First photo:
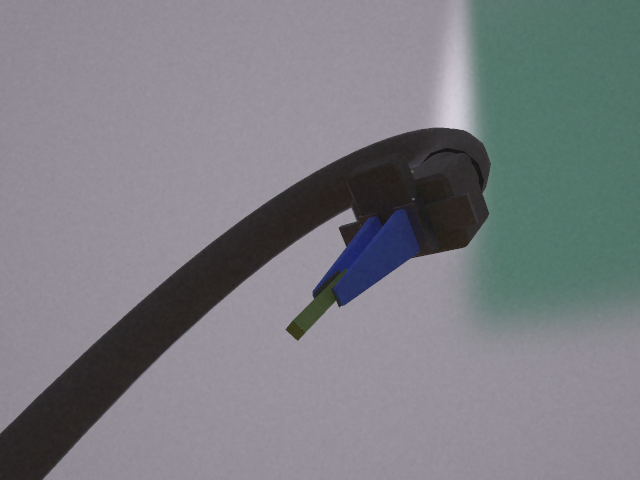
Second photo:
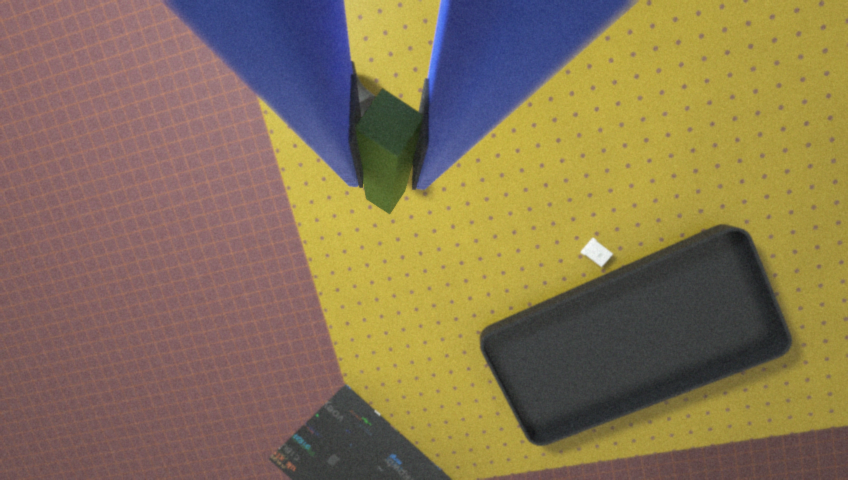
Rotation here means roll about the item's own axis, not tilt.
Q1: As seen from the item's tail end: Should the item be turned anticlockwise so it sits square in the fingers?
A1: yes

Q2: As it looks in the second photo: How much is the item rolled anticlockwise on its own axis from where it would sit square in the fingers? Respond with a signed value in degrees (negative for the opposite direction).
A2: -32

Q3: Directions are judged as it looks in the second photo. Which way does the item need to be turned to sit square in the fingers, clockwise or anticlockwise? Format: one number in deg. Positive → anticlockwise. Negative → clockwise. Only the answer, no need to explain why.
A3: 32

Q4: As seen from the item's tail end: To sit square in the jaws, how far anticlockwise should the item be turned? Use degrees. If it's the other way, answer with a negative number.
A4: 32
